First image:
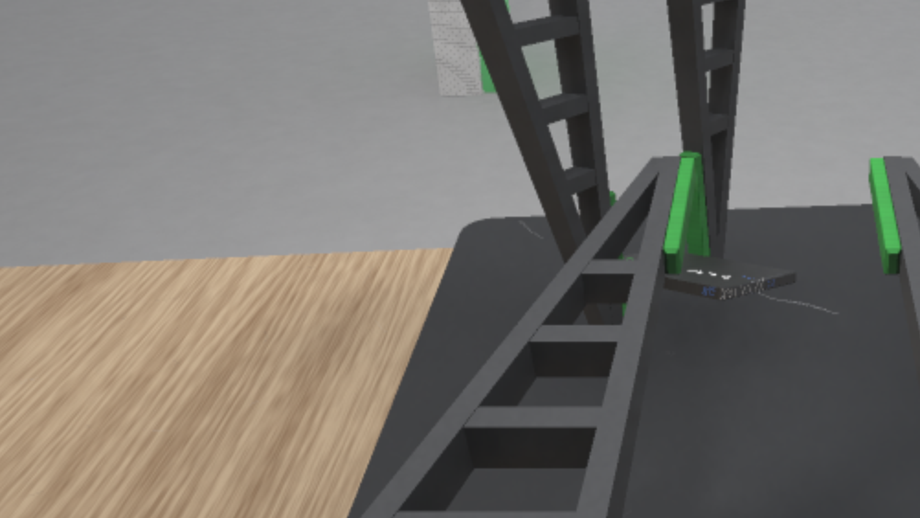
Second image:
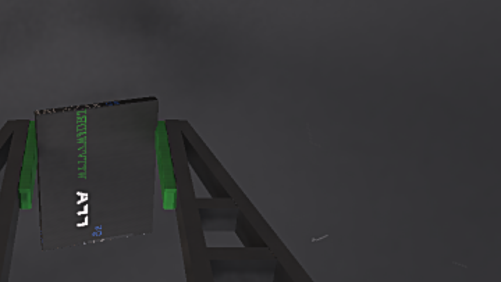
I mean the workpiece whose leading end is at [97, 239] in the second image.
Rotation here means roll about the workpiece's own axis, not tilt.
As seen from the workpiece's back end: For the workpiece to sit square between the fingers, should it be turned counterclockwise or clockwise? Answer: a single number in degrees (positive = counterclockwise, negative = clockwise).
-15
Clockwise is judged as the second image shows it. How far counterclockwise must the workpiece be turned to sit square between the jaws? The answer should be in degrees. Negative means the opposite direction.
-15
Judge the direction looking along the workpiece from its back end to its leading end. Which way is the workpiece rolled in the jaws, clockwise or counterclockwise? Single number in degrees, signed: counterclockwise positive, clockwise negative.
+15
